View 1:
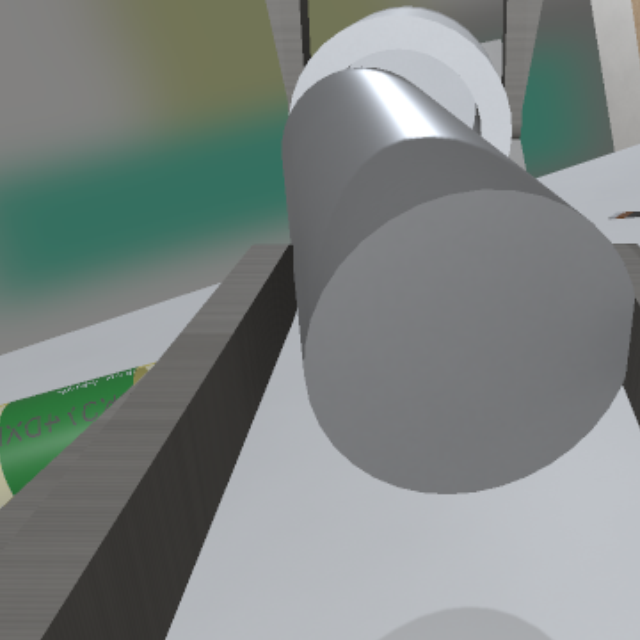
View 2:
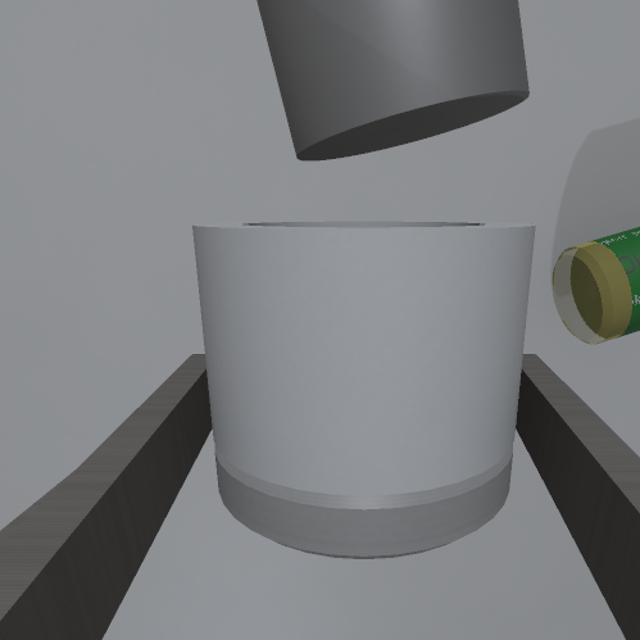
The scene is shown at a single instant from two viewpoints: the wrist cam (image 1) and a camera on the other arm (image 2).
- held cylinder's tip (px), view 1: (365, 151)
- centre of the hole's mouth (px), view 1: (400, 133)
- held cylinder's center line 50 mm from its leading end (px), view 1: (413, 239)
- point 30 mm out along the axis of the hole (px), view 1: (390, 170)
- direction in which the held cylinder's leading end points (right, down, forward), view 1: [-0.21, -0.39, 0.90]
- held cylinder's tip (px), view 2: (409, 130)
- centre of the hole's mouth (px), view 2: (364, 223)
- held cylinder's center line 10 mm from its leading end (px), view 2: (393, 48)
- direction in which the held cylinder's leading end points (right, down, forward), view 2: [0.23, 0.93, 0.30]
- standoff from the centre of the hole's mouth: 12.2 mm
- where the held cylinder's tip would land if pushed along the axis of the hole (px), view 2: (406, 223)
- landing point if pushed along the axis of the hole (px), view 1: (371, 137)
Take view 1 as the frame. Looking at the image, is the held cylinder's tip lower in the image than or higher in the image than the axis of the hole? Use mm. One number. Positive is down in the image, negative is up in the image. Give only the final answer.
0.9
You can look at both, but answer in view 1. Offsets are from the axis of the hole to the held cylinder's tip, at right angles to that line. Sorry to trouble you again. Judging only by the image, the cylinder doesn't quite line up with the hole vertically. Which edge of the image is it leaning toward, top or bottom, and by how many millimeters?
Bottom, 0.9 mm
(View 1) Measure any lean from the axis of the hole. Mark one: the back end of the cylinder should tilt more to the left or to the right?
left
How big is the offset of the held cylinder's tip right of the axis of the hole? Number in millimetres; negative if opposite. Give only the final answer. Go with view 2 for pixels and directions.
6.1
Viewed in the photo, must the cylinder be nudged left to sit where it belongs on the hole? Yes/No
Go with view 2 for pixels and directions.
Yes
